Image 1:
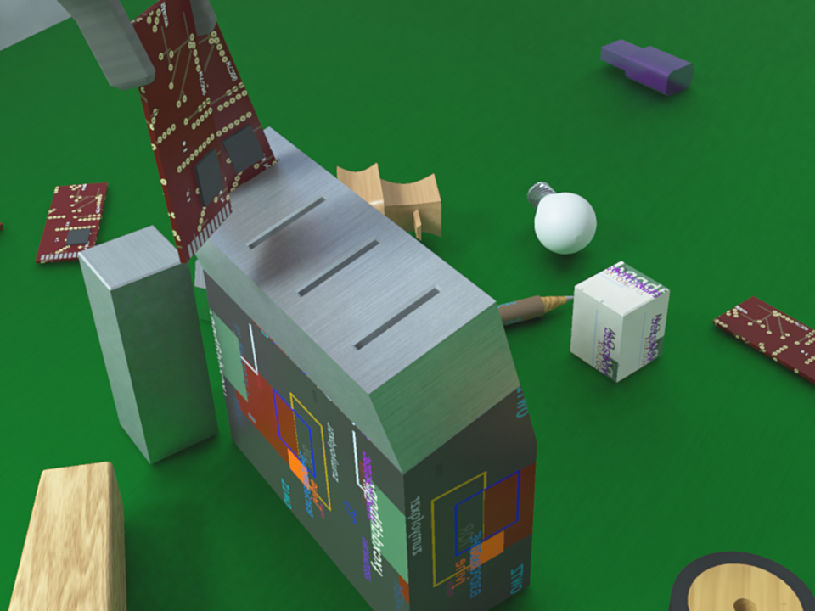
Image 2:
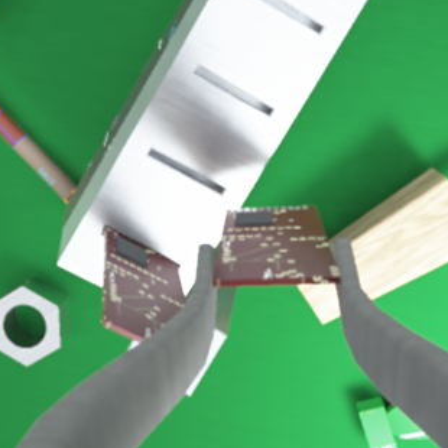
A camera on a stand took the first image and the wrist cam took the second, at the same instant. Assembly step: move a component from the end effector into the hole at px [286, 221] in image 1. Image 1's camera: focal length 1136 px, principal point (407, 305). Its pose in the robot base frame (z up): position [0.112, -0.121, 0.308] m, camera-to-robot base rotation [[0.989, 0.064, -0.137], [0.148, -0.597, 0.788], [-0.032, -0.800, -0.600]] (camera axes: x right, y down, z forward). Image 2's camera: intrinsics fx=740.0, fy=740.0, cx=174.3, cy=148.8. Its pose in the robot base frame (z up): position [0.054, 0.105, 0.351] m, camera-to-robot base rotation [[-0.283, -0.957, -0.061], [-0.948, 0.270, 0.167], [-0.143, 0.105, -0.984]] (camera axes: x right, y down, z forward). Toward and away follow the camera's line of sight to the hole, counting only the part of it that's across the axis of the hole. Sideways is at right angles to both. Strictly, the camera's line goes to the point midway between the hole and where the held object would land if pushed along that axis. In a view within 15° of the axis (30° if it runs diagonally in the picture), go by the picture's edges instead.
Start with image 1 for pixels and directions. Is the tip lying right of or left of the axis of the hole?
Left
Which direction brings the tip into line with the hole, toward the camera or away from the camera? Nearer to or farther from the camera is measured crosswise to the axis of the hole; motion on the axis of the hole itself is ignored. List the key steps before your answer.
Image 1: tip at (207, 237), hole at (286, 221)
Image 2: tip at (270, 209), hole at (187, 172)
Let g be the gap along the axis, d the offset away from image 1's camera, and s the offset to the right in image 1
s ≈ -21.3 mm
In image 1 it looks 4.4 mm out along the axis: 0.79 g + 0.61 d + 0.03 s = 4.4
In image 2 it looks 18.1 mm across the axis (right is positive): -0.9 d - 0.43 s = 18.1
Solving: g = 14.0 mm, d = -9.9 mm
Answer: Away
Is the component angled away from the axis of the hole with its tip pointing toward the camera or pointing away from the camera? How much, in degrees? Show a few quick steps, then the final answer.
If it were straight, the component would be seen about 53° from end-on
It's seen about 57° from end-on
Its rear end leans 57 - 53 = 4° away from the camera, so its tip points toward the camera
Answer: Toward, 4°
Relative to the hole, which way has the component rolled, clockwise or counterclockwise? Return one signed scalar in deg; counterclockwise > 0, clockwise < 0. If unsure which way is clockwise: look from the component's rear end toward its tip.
34
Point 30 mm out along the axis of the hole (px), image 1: (250, 138)
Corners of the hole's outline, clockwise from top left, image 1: (247, 244), (321, 195), (325, 198), (251, 248)
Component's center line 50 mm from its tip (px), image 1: (169, 63)
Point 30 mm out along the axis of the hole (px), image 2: (199, 203)
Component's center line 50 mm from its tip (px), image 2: (274, 260)
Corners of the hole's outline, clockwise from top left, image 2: (151, 148), (226, 189), (222, 195), (147, 155)
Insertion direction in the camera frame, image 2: [-0.09, -0.24, 0.97]
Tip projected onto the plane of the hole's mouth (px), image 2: (260, 195)
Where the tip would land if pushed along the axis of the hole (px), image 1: (226, 273)
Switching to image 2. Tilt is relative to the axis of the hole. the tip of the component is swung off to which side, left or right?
right
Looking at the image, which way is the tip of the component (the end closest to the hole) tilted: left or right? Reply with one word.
right
